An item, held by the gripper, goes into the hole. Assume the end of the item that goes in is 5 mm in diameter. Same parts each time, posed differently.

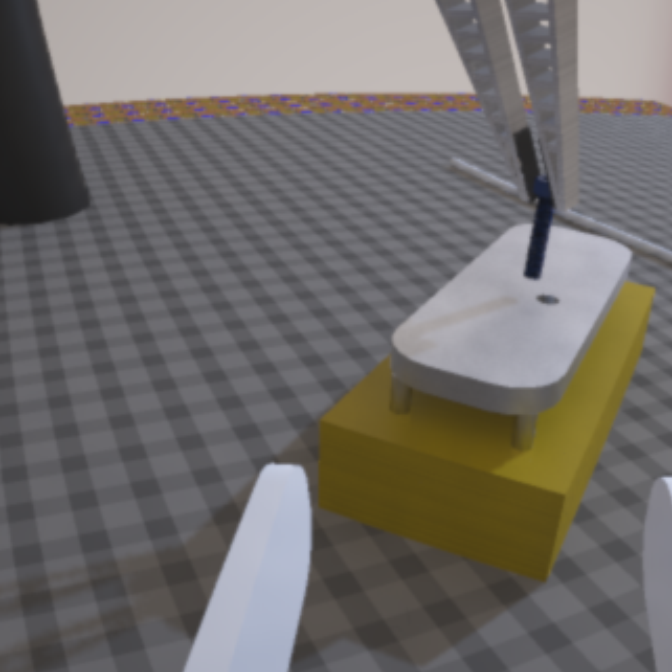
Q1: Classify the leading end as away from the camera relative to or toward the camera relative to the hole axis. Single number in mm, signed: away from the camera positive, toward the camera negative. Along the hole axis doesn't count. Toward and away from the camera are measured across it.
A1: 1.7

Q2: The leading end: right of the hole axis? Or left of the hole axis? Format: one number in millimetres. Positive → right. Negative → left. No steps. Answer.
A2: -5.1
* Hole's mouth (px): (547, 299)
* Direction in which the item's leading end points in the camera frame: [-0.15, 0.88, 0.45]

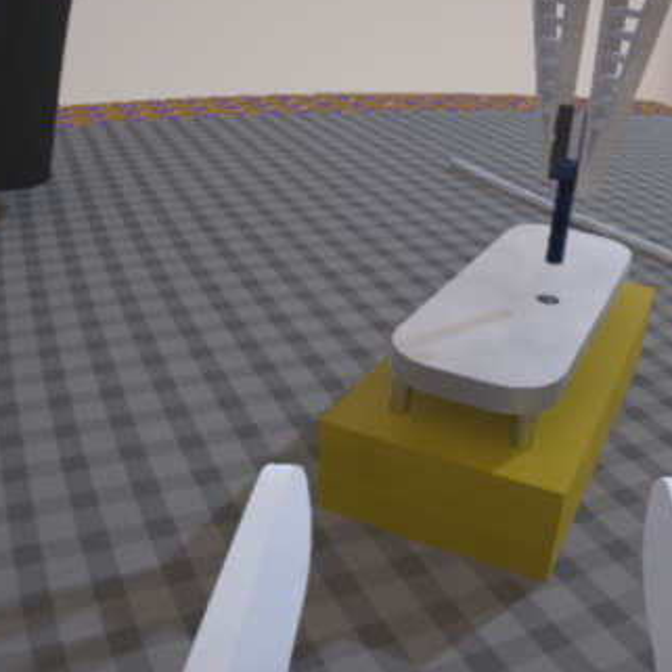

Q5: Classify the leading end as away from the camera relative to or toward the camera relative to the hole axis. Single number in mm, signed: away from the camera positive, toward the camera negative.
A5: 0.0

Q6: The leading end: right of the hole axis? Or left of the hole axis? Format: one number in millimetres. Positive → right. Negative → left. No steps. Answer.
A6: 0.0
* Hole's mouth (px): (547, 299)
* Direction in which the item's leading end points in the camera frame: [-0.12, 0.90, 0.43]

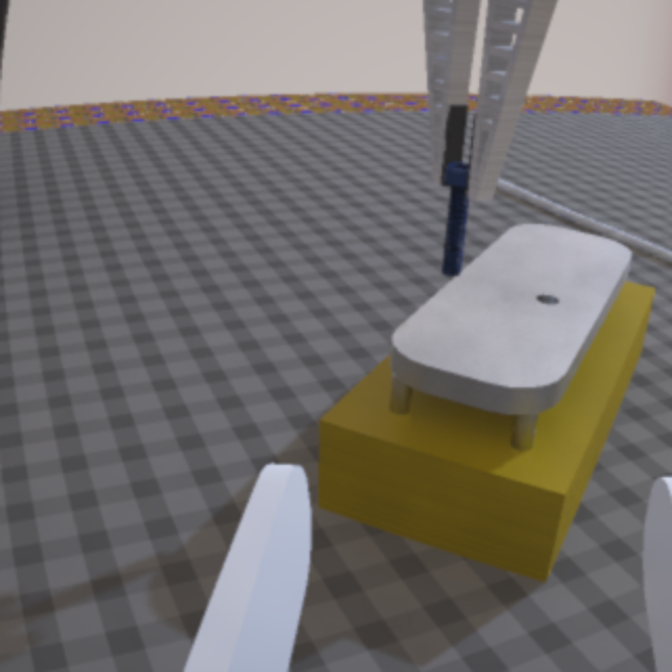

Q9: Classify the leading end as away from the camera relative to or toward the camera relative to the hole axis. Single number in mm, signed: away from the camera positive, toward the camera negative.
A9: -15.9

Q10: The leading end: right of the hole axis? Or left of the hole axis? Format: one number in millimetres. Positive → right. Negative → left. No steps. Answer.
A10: -25.5
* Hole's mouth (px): (547, 299)
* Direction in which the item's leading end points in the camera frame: [-0.11, 0.88, 0.46]

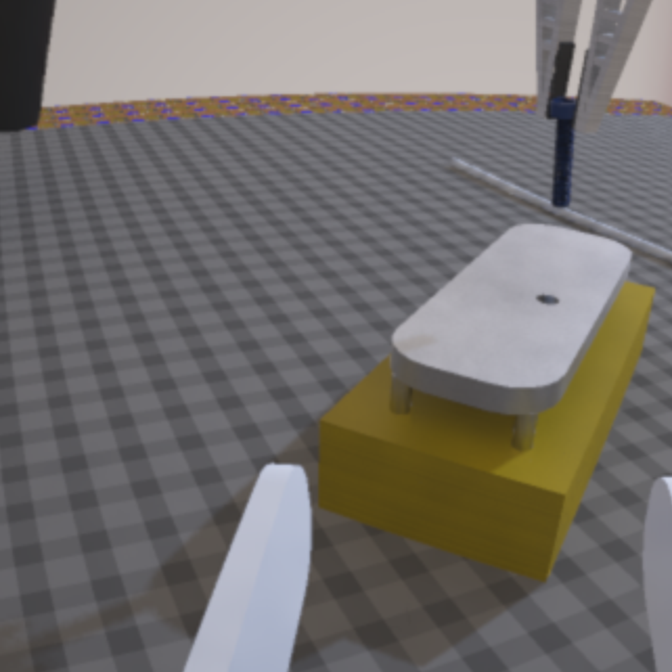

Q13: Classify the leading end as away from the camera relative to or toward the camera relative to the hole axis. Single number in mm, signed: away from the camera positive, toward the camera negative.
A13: -1.6

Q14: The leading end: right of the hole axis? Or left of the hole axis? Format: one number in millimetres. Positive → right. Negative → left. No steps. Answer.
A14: -0.7
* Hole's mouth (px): (547, 299)
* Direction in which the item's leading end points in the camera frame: [-0.02, 0.87, 0.49]

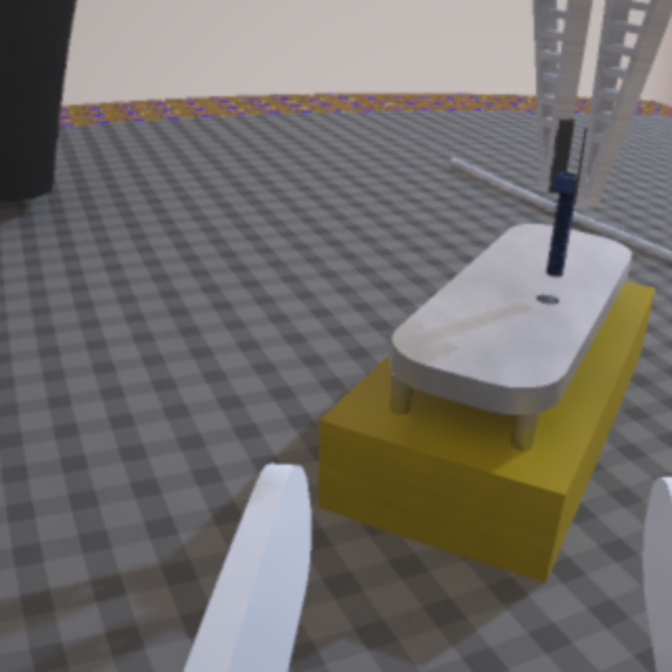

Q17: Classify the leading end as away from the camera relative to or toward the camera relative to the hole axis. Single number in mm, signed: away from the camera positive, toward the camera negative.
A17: 1.0

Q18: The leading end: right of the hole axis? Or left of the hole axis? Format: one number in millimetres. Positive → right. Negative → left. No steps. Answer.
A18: 0.6
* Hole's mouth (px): (547, 299)
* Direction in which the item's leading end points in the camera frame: [-0.12, 0.90, 0.42]

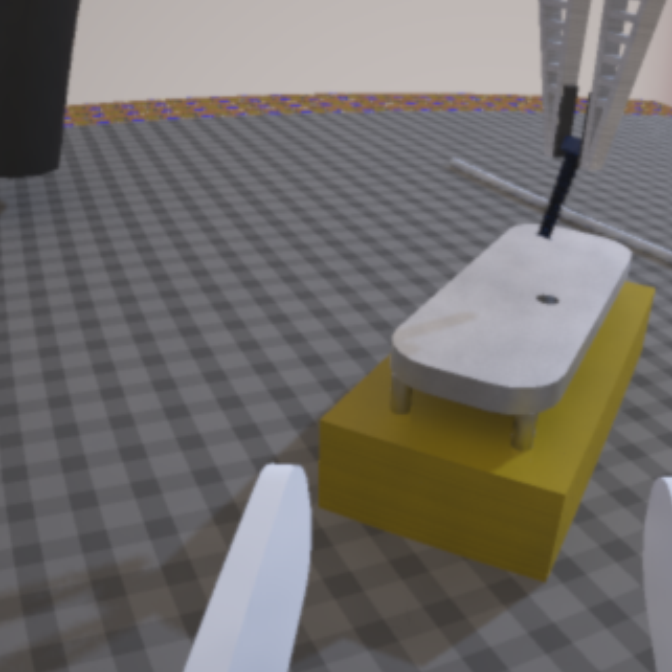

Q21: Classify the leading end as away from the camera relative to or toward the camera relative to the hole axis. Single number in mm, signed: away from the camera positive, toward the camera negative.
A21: 1.0

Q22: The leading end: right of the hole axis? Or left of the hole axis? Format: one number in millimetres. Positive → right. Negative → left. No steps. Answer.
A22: -3.8
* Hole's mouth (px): (547, 299)
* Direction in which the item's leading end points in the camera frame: [-0.35, 0.93, 0.12]

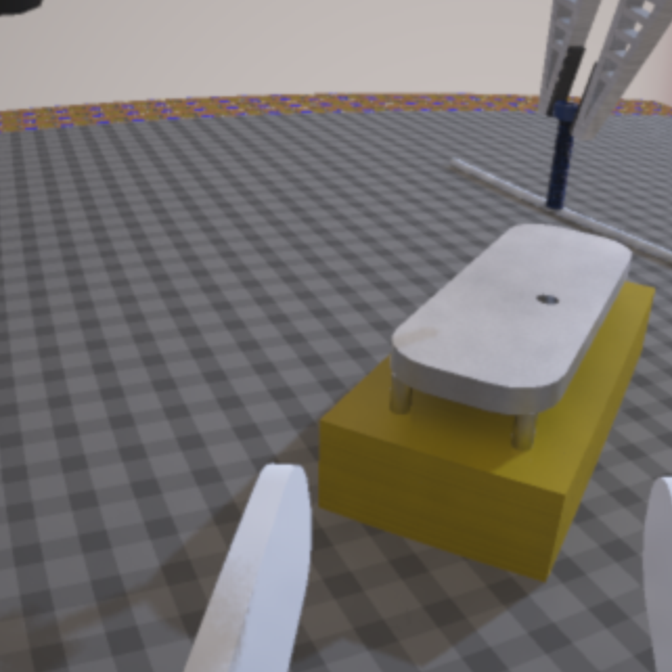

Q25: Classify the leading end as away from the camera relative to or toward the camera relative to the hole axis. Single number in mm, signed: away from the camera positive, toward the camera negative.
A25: 0.3

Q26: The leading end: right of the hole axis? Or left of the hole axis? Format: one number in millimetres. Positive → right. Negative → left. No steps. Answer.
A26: -2.2
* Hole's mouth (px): (547, 299)
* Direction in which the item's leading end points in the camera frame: [-0.12, 0.89, 0.43]

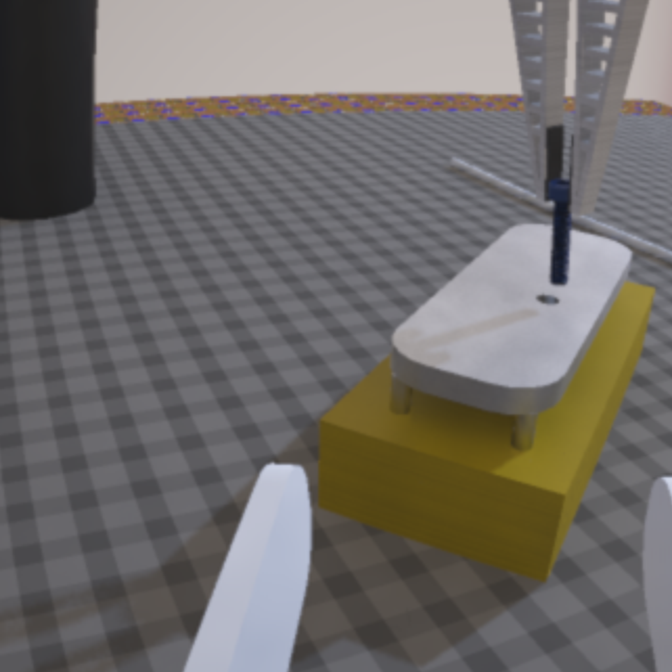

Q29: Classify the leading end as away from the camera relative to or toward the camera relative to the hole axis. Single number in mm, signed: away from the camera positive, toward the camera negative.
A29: -2.4

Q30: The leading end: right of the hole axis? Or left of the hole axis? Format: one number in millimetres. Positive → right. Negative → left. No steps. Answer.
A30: 2.1
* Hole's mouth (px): (547, 299)
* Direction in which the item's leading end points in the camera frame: [-0.01, 0.88, 0.47]
